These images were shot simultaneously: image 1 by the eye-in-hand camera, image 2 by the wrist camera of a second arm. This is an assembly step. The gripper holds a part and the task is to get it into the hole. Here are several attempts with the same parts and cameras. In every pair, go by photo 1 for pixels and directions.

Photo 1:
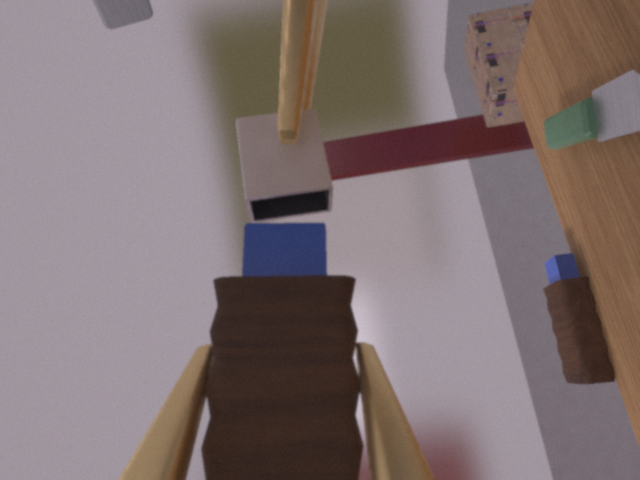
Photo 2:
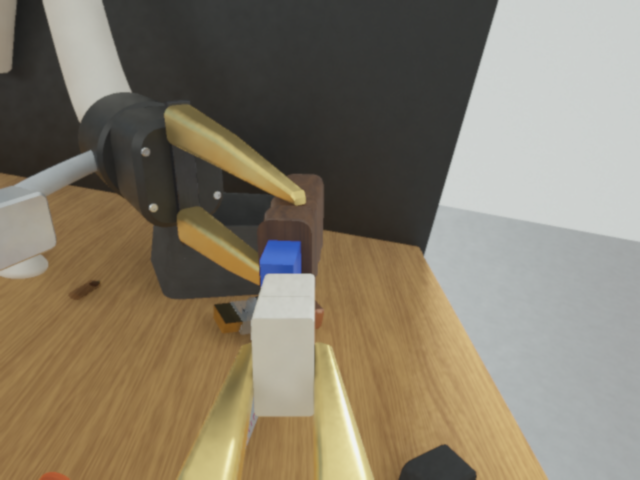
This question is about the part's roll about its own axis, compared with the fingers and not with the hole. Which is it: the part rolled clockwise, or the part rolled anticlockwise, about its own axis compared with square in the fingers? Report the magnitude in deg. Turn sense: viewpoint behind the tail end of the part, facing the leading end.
0°
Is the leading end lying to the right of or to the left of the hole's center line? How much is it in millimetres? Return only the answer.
left, 3 mm
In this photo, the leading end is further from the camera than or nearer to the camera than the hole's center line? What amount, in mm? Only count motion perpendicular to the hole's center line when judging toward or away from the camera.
nearer, 5 mm
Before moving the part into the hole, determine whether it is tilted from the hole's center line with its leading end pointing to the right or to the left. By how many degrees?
right, 9°
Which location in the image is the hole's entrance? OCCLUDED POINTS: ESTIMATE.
(290, 205)
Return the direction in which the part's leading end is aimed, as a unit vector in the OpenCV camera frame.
[-0.01, -0.92, 0.39]
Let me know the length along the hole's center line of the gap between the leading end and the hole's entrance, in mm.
11 mm

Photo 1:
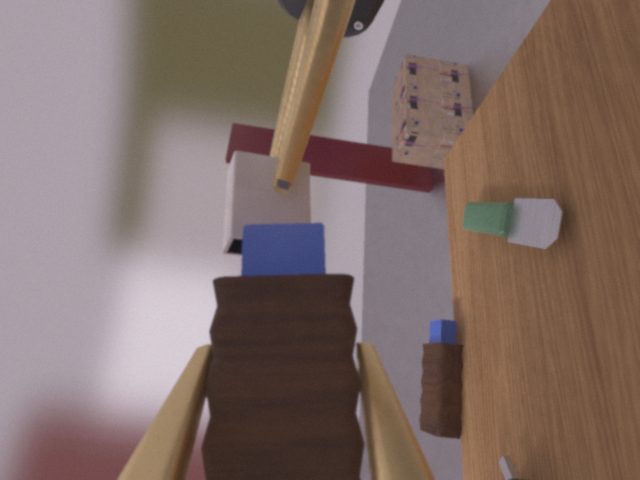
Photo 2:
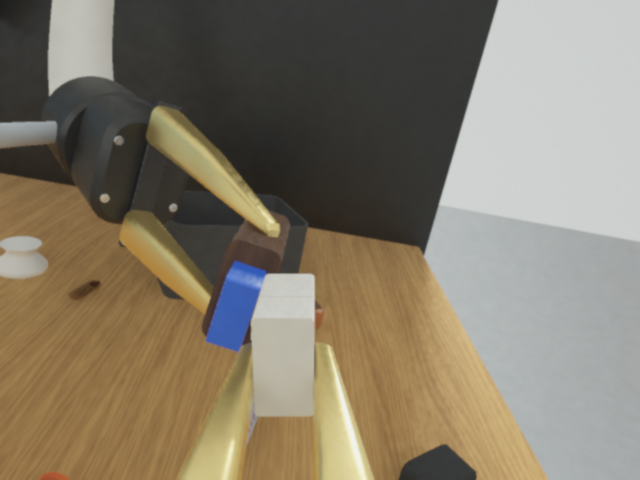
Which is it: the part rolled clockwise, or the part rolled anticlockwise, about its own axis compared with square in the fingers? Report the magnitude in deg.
0°
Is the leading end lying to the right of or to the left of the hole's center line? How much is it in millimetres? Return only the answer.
right, 6 mm
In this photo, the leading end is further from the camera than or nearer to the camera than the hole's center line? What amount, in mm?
nearer, 18 mm
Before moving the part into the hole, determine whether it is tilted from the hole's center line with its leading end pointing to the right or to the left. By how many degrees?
0°
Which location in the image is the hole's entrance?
(266, 249)
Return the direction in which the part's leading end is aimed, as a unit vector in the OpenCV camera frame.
[-0.03, -0.91, 0.42]
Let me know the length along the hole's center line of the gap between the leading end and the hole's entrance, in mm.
1 mm

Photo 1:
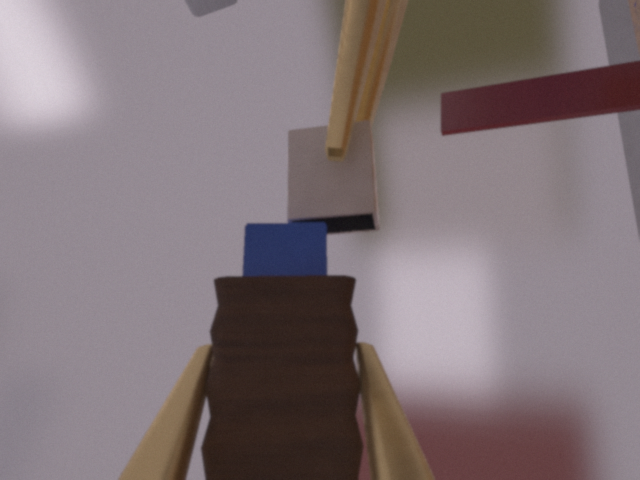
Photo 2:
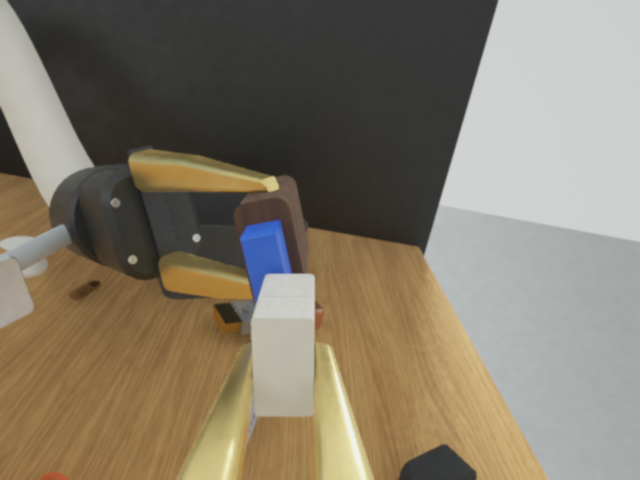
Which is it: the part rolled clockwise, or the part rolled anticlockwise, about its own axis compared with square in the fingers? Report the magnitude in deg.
0°
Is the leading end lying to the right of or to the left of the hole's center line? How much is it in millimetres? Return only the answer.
left, 15 mm
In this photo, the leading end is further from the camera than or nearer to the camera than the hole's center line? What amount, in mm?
nearer, 5 mm
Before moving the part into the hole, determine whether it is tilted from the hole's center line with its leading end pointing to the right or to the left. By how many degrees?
0°
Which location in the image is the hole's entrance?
(334, 225)
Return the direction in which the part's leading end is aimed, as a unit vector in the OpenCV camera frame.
[-0.01, -0.92, 0.39]
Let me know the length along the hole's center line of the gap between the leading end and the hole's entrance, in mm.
4 mm

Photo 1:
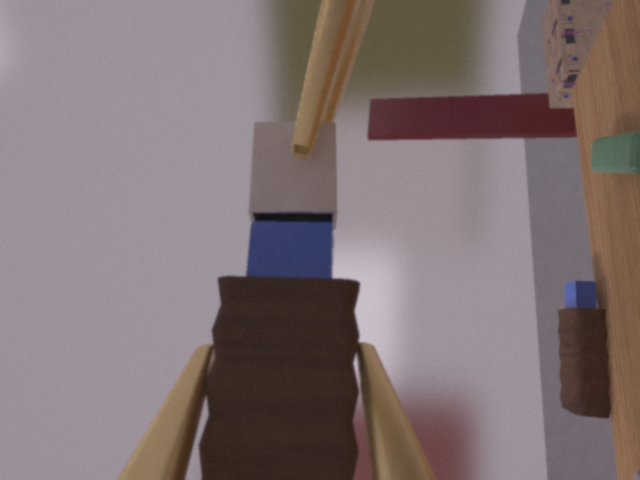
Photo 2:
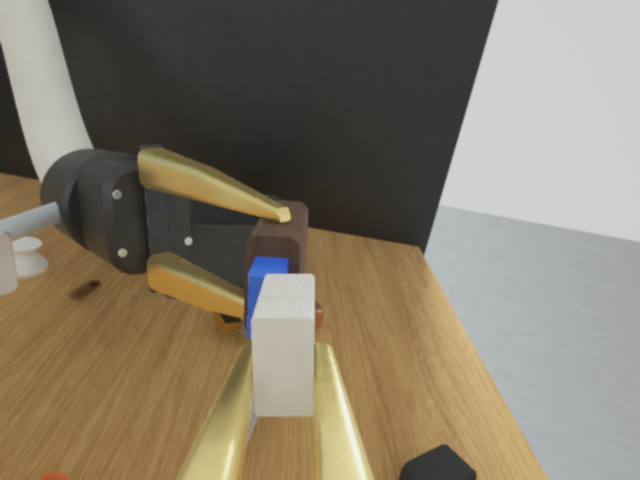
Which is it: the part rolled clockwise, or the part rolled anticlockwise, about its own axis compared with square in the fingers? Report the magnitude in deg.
anticlockwise, 4°
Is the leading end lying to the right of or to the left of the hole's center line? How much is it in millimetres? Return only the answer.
0 mm
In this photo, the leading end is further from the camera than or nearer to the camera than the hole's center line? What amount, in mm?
nearer, 9 mm
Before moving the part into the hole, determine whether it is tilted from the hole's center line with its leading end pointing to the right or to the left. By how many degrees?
right, 2°
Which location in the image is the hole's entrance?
(293, 221)
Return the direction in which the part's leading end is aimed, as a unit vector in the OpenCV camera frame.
[0.04, -0.94, 0.35]
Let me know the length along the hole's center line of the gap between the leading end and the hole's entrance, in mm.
6 mm
